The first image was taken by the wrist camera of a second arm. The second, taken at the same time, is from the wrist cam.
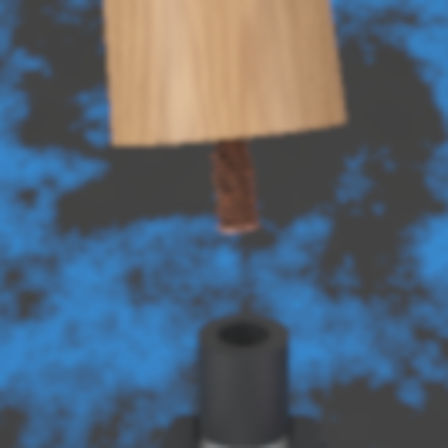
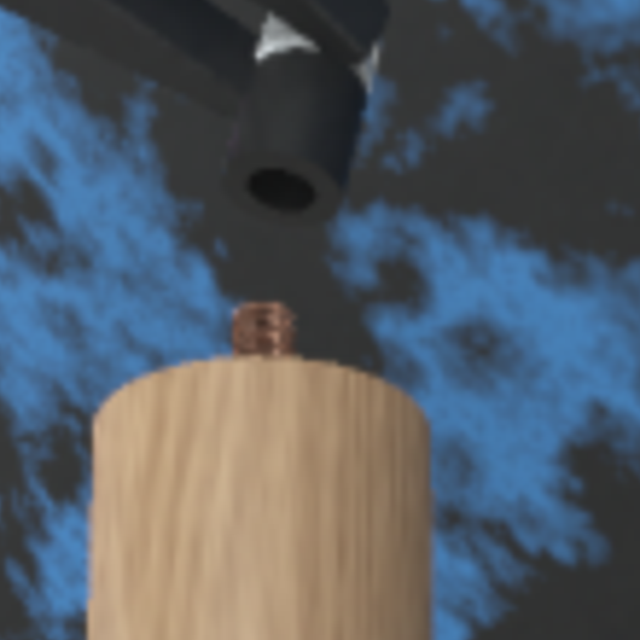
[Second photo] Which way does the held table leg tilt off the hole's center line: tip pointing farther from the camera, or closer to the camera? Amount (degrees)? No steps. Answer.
Farther, 1°
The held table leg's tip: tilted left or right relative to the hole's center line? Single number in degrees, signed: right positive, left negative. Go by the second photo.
-12
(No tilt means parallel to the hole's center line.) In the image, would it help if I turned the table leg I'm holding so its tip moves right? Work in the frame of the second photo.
Yes
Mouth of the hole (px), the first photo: (243, 334)
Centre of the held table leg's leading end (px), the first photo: (239, 228)
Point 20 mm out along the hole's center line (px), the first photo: (243, 197)
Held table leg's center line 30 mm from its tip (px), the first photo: (217, 9)
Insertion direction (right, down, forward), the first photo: [0.00, 0.97, 0.24]
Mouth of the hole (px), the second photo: (281, 190)
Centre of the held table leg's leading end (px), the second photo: (262, 315)
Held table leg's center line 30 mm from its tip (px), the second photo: (260, 611)
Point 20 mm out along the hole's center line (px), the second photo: (237, 353)
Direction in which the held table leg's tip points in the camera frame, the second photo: [0.03, -0.82, 0.57]
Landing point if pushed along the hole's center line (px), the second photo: (294, 193)
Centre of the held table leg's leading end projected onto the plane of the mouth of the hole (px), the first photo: (239, 329)
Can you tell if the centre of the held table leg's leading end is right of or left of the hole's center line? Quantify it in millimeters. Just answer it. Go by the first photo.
Left, 0.6 mm
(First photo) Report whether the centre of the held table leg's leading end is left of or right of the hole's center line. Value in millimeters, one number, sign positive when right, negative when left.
-0.6
